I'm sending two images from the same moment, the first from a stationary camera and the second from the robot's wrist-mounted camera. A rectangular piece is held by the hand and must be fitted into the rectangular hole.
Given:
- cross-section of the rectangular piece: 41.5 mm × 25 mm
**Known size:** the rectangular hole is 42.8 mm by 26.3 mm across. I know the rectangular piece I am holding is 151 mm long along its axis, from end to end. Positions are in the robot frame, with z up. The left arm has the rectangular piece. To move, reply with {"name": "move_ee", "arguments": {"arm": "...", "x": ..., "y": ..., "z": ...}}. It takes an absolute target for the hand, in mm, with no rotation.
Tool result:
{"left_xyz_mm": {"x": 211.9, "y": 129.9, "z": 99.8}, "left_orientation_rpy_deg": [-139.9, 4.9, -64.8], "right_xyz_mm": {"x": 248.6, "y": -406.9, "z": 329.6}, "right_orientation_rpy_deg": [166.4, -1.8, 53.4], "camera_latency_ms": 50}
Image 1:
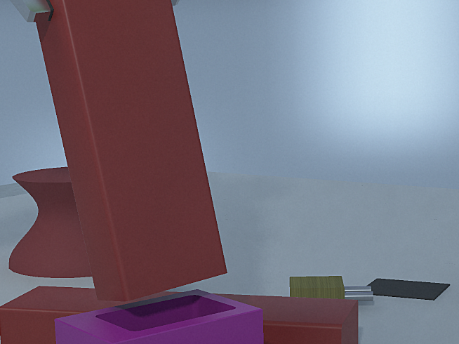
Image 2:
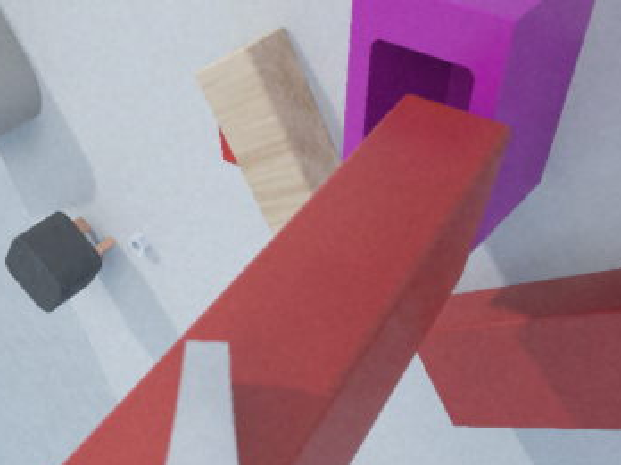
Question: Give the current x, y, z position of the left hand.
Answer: {"x": 211.9, "y": 129.9, "z": 99.8}
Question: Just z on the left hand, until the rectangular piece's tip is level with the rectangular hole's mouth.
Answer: {"name": "move_ee", "arguments": {"arm": "left", "x": 211.9, "y": 129.9, "z": 93.8}}
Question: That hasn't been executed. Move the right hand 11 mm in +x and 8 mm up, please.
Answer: {"name": "move_ee", "arguments": {"arm": "right", "x": 259.6, "y": -406.9, "z": 337.6}}
